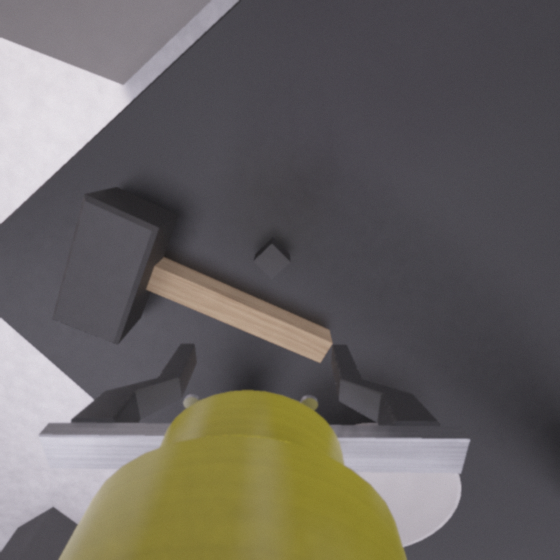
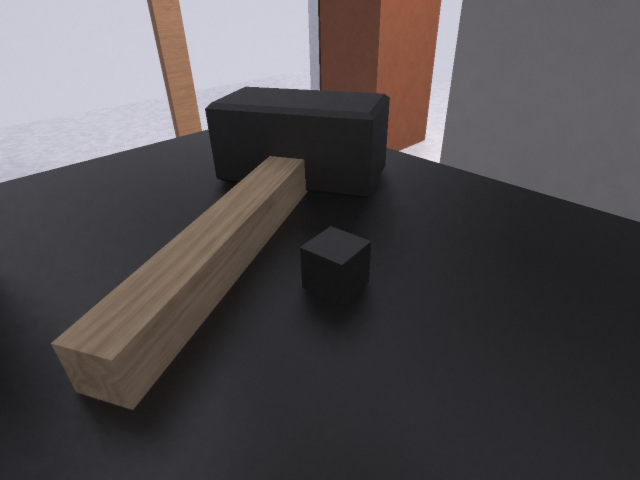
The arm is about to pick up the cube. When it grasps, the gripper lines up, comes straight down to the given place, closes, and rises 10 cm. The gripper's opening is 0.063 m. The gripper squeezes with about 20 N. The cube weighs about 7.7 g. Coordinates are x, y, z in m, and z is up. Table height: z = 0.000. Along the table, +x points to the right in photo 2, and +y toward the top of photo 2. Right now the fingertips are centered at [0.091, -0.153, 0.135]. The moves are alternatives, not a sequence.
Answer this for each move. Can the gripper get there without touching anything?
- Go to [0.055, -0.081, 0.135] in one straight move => Yes
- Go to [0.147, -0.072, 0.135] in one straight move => Yes
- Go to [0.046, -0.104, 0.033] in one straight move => Yes
